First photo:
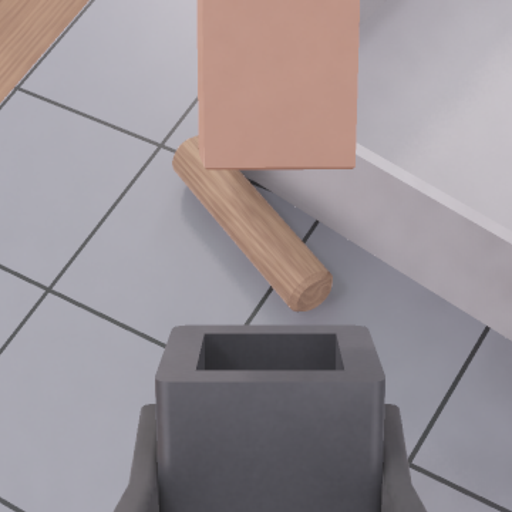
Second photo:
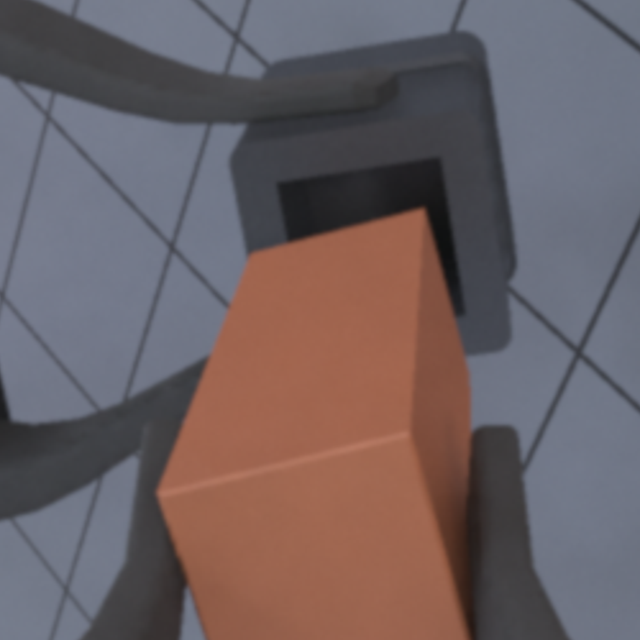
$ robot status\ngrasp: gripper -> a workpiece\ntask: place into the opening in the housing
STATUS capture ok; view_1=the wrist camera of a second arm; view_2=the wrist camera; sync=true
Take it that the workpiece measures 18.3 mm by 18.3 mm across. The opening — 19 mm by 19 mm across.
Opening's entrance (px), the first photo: [270, 350]
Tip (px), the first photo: [272, 162]
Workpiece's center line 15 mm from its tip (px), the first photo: [273, 40]
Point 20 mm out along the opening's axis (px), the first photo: [270, 203]
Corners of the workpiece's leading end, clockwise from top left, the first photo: [198, 156], [331, 156], [355, 169], [204, 170]
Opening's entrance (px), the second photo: [372, 249]
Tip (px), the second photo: [361, 314]
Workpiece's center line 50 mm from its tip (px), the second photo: [331, 497]
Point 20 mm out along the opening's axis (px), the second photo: [363, 297]
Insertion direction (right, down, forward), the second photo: [0.05, -0.30, 0.95]
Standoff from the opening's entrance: 25.2 mm
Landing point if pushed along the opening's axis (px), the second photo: [371, 252]
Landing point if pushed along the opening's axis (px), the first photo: [272, 351]

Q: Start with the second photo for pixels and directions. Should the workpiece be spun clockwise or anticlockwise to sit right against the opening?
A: clockwise

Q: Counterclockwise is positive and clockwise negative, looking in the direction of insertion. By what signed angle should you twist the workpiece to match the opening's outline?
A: -6°

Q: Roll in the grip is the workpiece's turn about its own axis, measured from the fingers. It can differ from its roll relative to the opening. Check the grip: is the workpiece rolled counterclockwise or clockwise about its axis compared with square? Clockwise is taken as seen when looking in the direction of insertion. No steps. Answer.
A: Counterclockwise

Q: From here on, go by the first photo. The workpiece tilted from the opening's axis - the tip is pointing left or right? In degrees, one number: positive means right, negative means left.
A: 0
